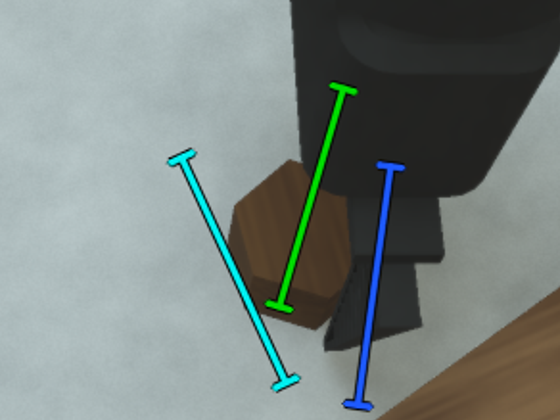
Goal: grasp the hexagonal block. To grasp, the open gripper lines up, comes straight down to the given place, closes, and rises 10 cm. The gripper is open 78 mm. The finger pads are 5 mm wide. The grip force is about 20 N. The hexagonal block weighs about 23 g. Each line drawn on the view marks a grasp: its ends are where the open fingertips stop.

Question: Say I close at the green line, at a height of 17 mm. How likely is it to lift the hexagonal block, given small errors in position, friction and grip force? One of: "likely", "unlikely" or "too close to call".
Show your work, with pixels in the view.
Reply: Open fingertips: (279, 306) and (343, 88)
Way in: clear.
The fingers overlap it by 11 mm from their tips.
Width at the pads: 39 mm
Once gripped, the pads press on it head-on.
Weight: about 23 g
Center of mass: (302, 245), 2 mm horizontally from the middle of where it's gripped
The pads can hold that.
Answer: likely
